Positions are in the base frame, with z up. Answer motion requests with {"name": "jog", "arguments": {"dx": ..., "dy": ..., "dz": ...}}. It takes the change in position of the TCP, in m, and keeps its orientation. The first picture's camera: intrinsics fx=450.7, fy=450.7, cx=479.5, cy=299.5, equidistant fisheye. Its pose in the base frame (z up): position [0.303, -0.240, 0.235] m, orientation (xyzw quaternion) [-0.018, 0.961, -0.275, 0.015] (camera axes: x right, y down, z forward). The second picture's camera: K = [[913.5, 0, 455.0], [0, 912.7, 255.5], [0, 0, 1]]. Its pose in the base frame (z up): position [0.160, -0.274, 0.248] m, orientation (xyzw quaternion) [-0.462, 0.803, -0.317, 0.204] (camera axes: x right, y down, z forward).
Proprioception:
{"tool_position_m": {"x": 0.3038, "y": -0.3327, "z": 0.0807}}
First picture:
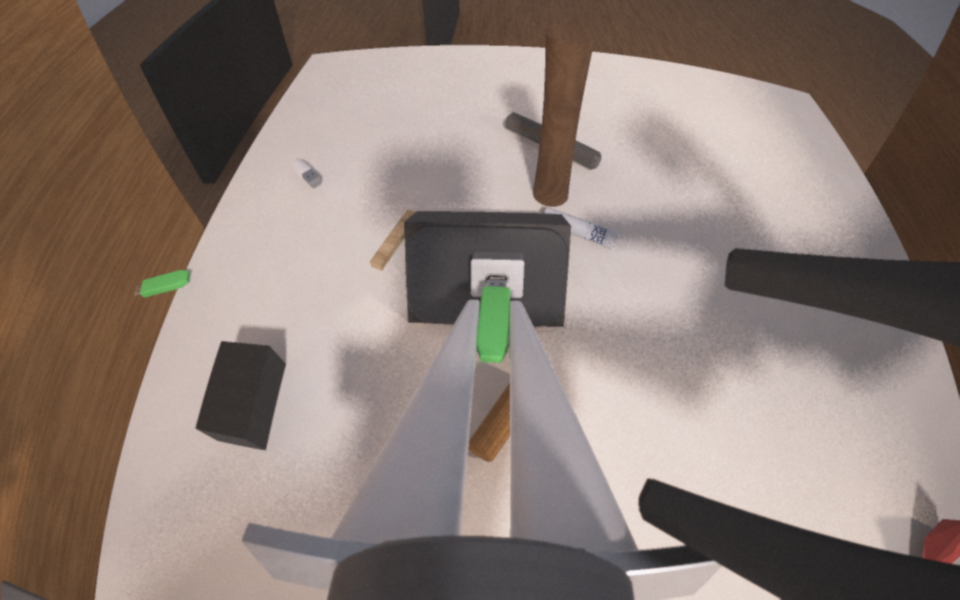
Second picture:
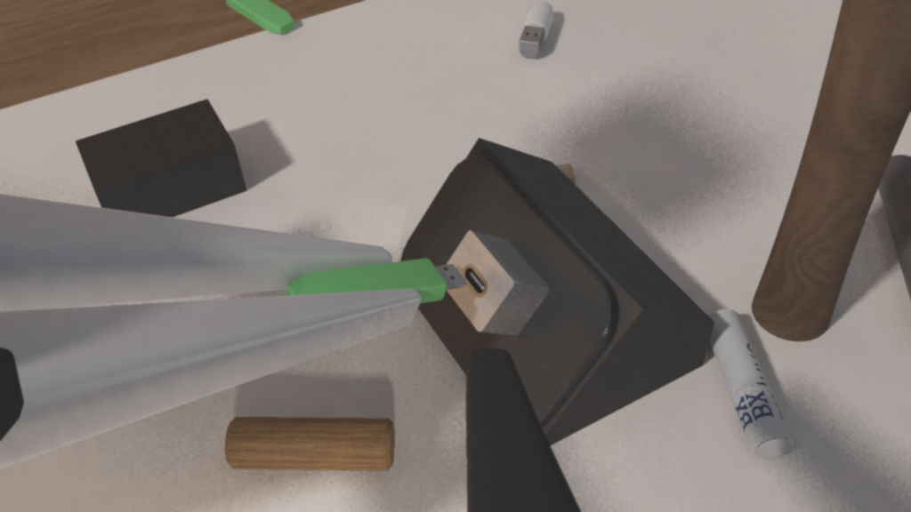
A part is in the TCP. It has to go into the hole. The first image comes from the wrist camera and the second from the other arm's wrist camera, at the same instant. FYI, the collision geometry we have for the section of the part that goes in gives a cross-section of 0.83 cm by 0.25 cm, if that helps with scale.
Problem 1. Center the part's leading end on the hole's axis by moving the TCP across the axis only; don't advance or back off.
{"name": "jog", "arguments": {"dx": 0.0000, "dy": 0.0004, "dz": -0.0005}}
